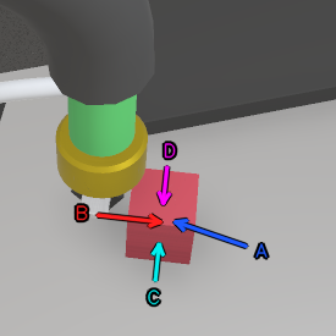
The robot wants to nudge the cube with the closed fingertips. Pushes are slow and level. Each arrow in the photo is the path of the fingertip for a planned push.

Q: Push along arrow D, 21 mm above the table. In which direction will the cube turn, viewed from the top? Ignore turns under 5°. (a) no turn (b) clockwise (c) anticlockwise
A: a
